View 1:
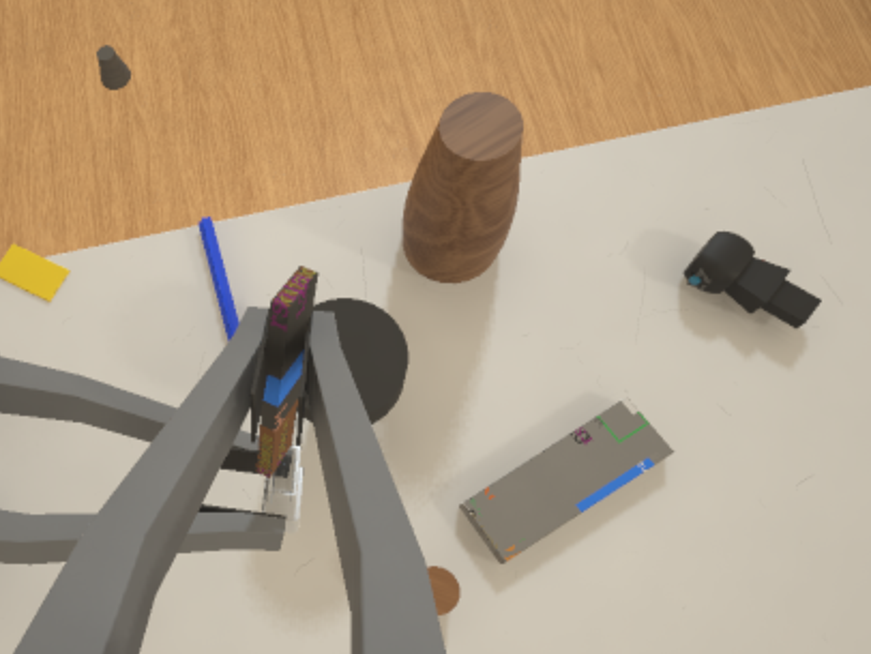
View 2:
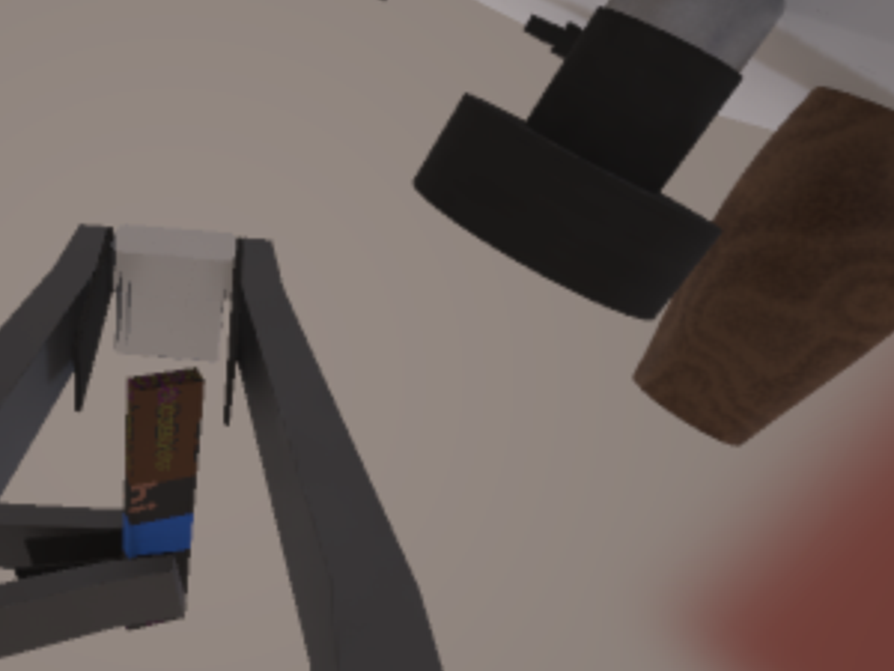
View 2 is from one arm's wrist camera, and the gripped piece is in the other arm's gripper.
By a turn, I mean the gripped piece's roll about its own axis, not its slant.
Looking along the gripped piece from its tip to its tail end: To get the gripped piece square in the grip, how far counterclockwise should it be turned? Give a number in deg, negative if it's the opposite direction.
-23

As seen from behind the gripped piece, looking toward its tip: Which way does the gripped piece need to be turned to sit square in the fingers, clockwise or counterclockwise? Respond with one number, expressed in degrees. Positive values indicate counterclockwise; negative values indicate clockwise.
+23

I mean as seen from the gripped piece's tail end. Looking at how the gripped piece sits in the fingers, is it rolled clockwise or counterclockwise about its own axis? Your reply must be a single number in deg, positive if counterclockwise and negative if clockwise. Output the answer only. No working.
-23
